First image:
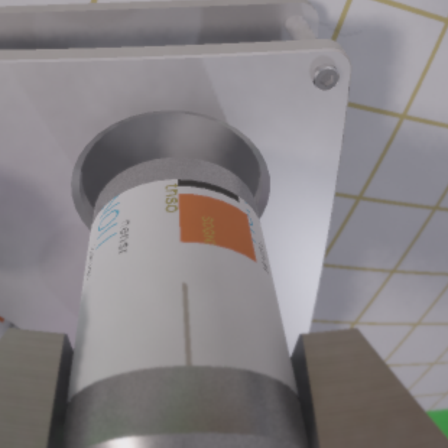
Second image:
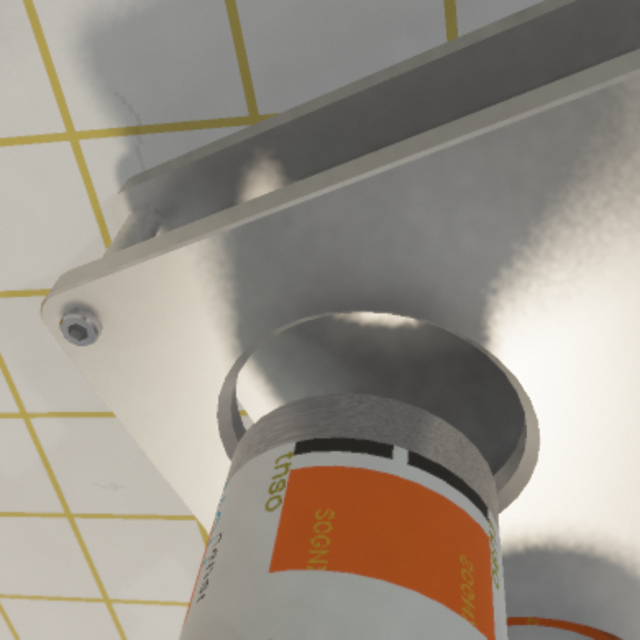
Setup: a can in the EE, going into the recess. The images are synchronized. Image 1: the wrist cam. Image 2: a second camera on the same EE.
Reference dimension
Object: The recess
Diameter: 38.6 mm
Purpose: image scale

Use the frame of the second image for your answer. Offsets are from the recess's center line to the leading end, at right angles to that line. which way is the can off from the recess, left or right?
left
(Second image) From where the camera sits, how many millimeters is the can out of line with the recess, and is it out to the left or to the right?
0.9 mm, to the left
